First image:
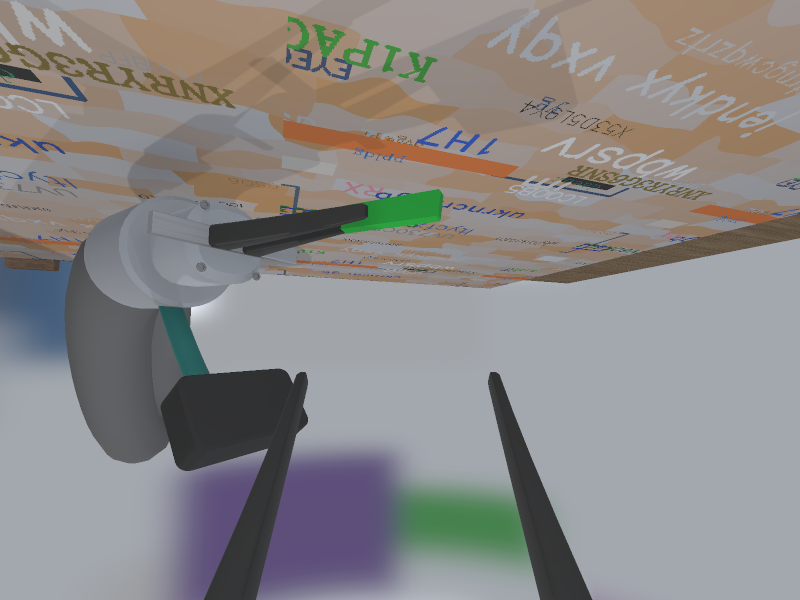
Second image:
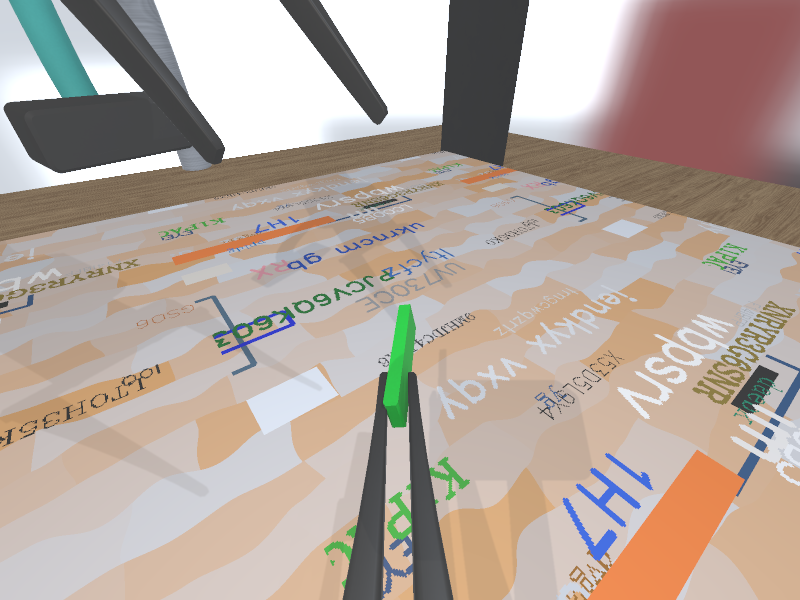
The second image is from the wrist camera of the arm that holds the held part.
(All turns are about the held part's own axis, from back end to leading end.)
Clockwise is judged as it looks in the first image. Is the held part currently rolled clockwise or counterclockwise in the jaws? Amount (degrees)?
12° clockwise

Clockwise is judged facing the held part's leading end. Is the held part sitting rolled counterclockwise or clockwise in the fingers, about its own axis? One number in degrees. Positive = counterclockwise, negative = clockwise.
-12

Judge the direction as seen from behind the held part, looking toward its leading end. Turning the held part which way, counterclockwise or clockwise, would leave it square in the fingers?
clockwise
